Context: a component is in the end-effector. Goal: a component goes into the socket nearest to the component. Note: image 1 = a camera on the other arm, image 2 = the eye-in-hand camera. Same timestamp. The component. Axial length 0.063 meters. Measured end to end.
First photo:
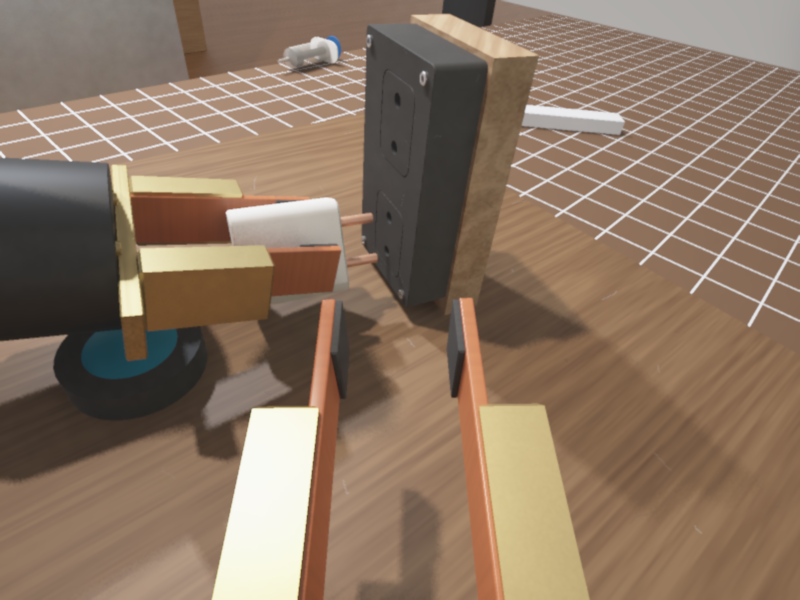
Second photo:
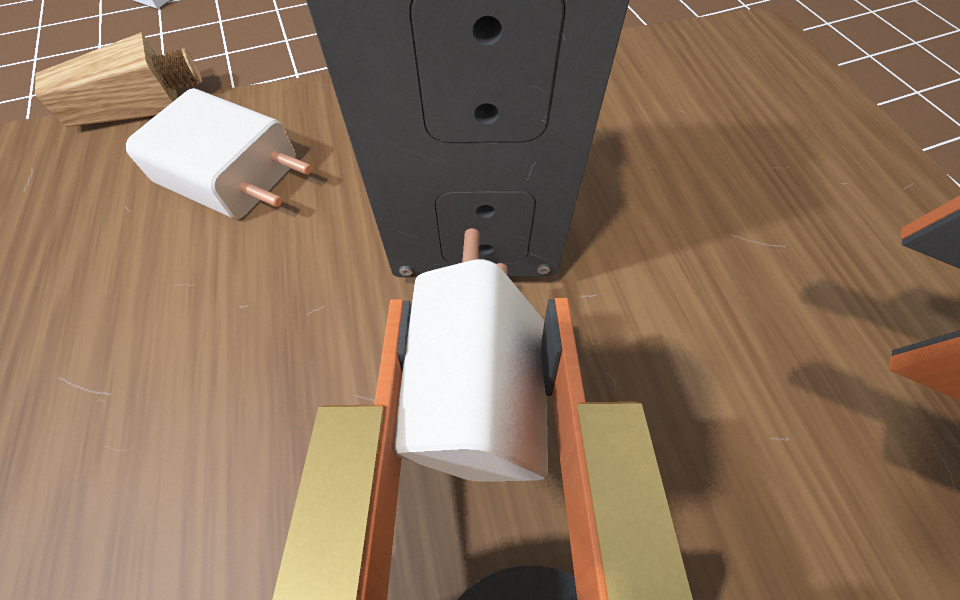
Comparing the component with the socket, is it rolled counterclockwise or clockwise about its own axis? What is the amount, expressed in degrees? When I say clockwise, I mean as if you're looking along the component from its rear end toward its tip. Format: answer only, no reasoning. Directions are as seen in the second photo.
counterclockwise, 27 degrees
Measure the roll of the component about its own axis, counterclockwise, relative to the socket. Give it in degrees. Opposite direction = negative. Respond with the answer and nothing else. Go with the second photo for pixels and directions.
27
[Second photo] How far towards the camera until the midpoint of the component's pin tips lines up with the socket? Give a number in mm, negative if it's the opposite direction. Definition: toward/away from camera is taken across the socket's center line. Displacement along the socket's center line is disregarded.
0.0
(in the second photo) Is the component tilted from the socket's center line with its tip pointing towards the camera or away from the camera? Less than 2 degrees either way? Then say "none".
none
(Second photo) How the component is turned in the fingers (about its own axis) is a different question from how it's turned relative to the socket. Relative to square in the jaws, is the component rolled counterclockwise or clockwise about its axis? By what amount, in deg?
counterclockwise, 27 degrees
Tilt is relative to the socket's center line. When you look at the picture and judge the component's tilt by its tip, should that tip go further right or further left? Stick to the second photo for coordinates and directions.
The tip should go further left.
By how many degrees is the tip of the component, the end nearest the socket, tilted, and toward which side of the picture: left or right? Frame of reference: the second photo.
3° to the right
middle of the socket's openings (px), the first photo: (387, 234)
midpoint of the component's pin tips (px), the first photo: (374, 237)
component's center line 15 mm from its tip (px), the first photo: (344, 242)
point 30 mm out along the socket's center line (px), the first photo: (327, 246)
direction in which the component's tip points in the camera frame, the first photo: [0.93, -0.20, 0.33]
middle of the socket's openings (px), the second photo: (485, 231)
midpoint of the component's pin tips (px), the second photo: (487, 249)
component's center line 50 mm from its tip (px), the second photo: (478, 413)
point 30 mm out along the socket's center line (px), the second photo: (486, 317)
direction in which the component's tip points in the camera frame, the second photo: [0.05, -0.87, 0.49]
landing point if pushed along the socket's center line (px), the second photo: (486, 231)
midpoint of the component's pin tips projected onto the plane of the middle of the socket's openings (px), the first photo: (388, 235)
